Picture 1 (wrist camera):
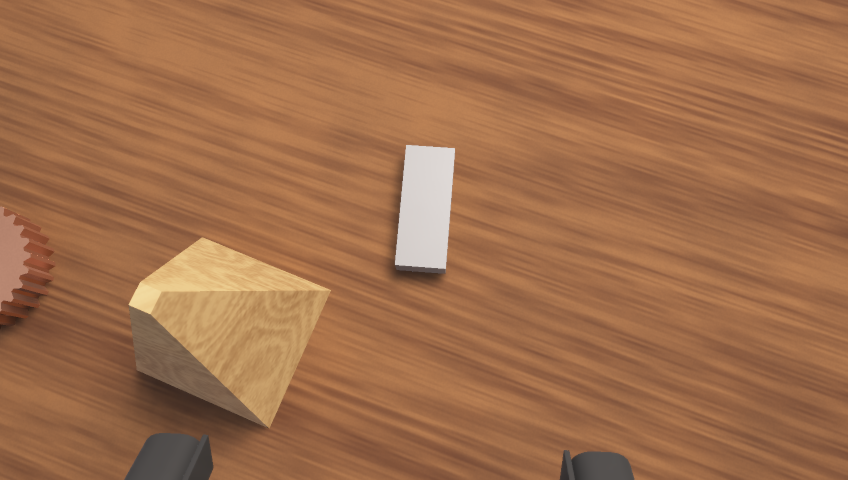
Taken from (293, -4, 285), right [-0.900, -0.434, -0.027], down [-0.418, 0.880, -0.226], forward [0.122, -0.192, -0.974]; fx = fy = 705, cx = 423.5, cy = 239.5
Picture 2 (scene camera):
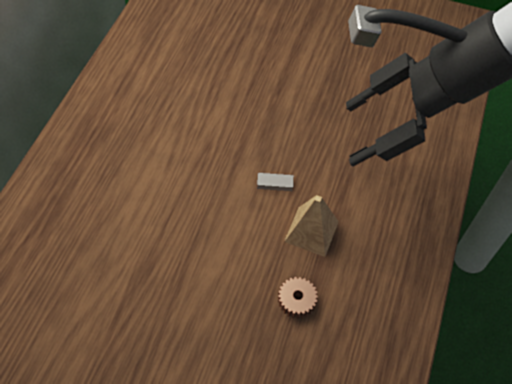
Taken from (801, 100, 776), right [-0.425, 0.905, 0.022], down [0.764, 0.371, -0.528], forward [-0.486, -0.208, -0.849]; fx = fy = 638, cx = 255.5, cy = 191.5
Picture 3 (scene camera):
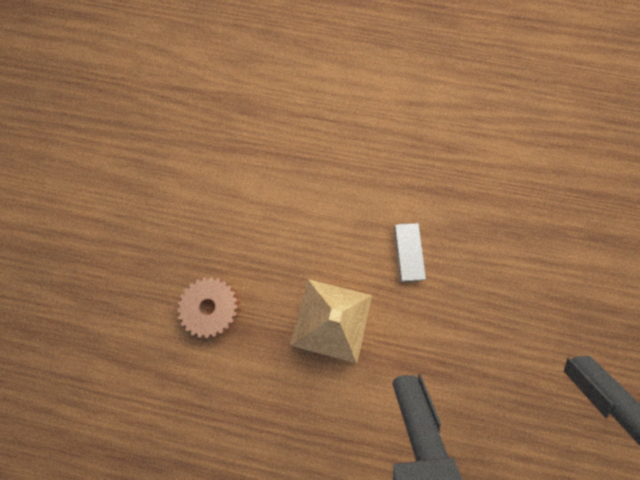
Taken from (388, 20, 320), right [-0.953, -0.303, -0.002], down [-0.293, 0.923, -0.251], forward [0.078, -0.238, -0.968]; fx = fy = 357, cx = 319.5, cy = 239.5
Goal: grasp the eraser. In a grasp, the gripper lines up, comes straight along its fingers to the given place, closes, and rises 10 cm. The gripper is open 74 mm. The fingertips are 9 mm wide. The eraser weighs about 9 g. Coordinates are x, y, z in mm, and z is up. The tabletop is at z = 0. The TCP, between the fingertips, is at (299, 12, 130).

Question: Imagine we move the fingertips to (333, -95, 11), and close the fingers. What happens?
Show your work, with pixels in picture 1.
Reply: Open fingertips: (360, 152) and (541, 157)
Their height above the table: 11 mm
Way in: clear.
The fingers overlap it by 4 mm from their tips.
Width at the pads: 21 mm
Once gripped, the pads press on it about 15° from head-on.
Weight: about 9 g
Center of mass: (425, 209)
The pads can hold that.
Answer: It's held firmly, and lifts cleanly.
